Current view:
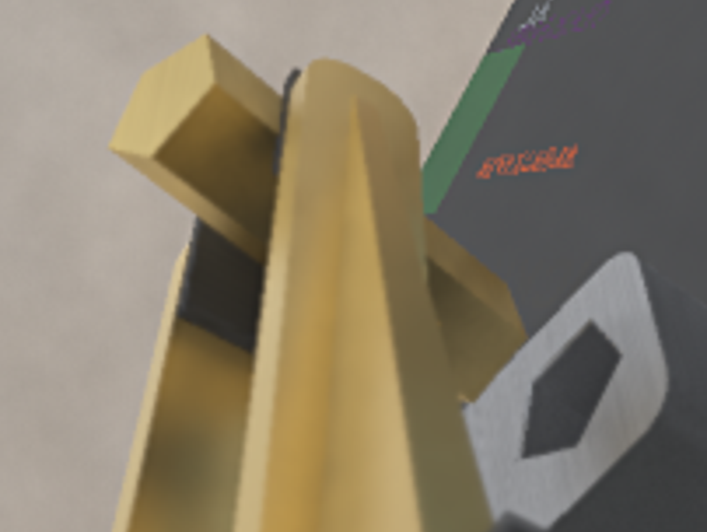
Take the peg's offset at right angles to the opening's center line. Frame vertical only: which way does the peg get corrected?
Toward the top
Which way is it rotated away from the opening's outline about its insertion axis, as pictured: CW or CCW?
CW
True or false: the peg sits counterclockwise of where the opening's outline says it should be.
False.
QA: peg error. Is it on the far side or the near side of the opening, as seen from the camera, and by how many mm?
Far side, 3.7 mm
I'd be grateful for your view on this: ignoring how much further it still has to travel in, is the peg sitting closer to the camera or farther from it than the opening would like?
farther
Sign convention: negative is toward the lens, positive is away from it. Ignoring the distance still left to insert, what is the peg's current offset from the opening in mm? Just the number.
3.7
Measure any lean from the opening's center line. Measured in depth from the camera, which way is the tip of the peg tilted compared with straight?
Away from the camera
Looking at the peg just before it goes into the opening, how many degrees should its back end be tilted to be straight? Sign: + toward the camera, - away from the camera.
-16°
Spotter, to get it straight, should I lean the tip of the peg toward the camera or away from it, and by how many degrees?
Toward the camera, 16°
